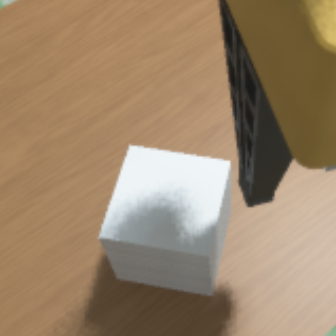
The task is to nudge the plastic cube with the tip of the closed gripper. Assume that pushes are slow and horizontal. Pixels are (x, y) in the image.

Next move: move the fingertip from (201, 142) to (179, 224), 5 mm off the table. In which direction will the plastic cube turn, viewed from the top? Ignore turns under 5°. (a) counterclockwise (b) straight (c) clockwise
b
